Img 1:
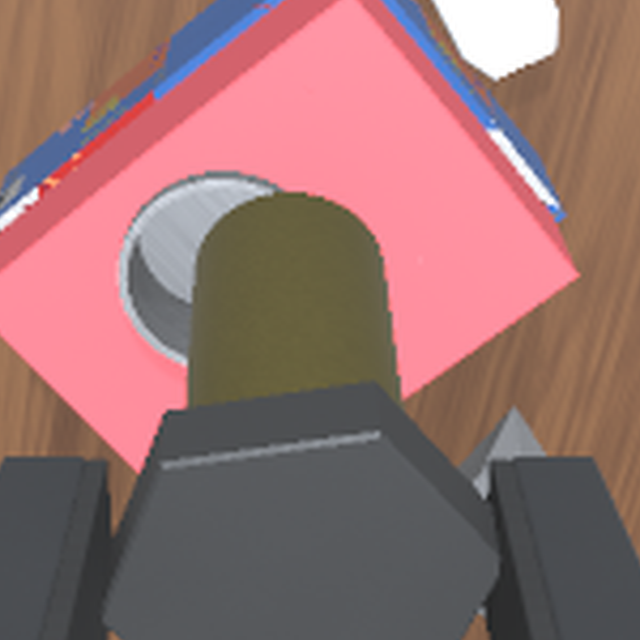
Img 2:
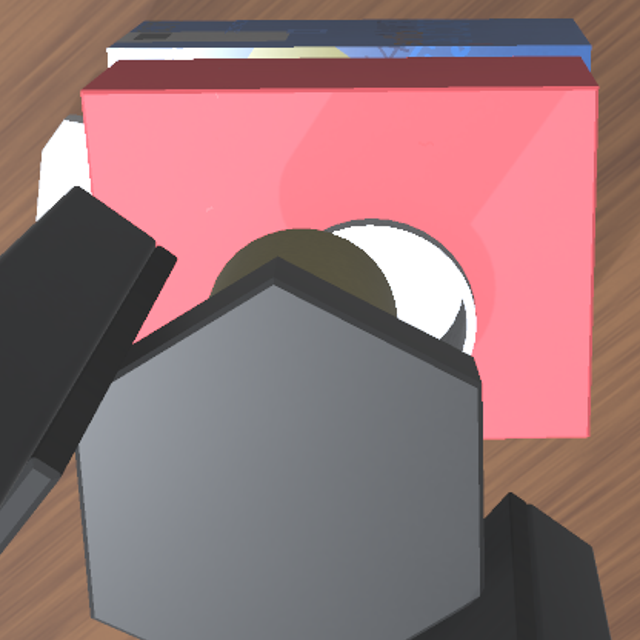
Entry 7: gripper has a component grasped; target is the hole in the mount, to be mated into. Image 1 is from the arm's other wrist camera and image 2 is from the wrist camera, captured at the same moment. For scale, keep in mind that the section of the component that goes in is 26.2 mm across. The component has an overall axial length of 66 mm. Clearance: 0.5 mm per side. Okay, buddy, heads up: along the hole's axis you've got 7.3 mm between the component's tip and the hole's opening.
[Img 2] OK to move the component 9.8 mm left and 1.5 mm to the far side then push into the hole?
Not yet. That move goes the wrong way. Tilt the component's tail end 3° left and 6° to the far side, pivoting on its tip. Shift the component 9.8 mm right and 1.5 mm to the far side. Then slide it straight in.
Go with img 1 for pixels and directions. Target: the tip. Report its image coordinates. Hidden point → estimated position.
[289, 277]
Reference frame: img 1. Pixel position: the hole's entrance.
[222, 278]
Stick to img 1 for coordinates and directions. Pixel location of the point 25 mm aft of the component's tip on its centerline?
[292, 377]
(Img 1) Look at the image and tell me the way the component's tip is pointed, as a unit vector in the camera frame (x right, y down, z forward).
[-0.02, -0.61, 0.79]
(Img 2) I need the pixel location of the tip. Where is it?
[302, 321]
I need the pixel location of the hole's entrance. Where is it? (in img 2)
[372, 325]
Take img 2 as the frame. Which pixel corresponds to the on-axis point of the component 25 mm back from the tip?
[297, 374]
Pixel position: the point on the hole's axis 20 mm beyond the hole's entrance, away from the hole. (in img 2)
[367, 378]
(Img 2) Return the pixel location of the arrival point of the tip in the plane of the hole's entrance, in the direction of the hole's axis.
[307, 303]
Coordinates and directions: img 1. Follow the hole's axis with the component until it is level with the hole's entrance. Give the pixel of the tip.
[289, 257]
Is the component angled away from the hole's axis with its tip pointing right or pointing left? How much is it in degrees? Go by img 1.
1° left
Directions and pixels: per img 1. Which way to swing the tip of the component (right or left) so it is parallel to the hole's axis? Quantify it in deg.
1° right
